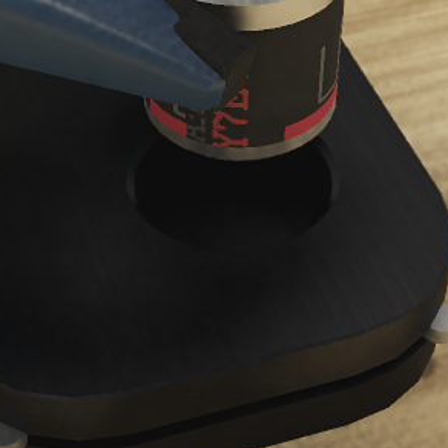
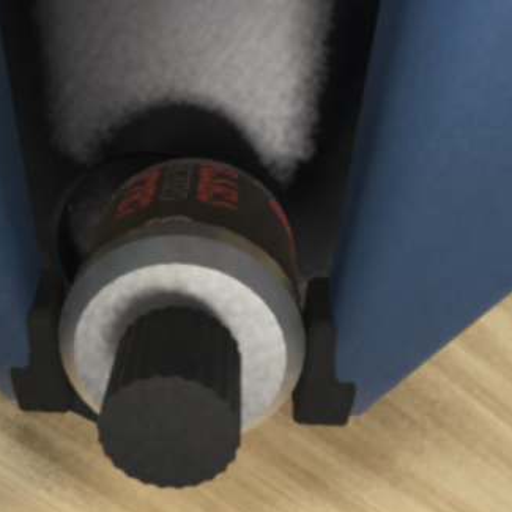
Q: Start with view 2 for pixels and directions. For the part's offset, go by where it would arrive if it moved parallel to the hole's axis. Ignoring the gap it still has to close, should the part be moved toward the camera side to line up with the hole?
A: No
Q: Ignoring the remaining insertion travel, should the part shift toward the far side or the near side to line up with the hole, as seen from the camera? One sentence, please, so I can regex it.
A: It should shift toward the far side.
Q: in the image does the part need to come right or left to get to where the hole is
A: left
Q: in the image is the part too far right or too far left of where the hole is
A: too far right
